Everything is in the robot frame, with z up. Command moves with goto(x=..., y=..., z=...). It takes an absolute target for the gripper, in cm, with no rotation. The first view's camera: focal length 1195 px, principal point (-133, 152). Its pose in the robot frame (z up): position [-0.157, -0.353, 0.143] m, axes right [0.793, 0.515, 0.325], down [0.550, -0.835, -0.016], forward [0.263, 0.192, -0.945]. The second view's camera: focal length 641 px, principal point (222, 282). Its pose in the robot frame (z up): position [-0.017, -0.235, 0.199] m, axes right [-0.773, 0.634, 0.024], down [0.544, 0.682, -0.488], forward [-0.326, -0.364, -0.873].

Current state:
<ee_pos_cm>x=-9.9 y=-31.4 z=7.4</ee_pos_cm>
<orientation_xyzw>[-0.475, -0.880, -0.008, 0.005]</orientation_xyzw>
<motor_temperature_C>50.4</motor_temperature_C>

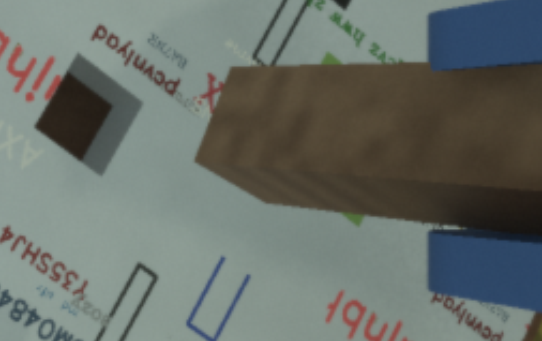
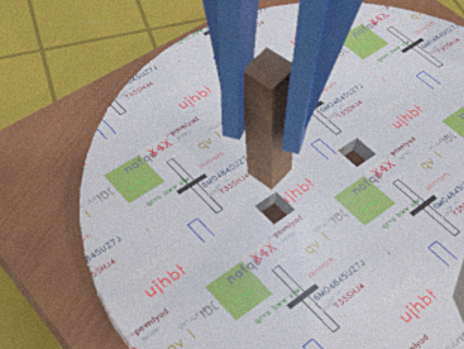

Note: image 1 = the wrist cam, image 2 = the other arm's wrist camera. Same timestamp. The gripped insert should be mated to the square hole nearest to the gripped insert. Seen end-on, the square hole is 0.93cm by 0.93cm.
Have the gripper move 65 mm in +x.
goto(x=-3.4, y=-31.4, z=7.4)
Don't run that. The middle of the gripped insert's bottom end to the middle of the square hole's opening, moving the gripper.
goto(x=-10.4, y=-31.4, z=5.3)
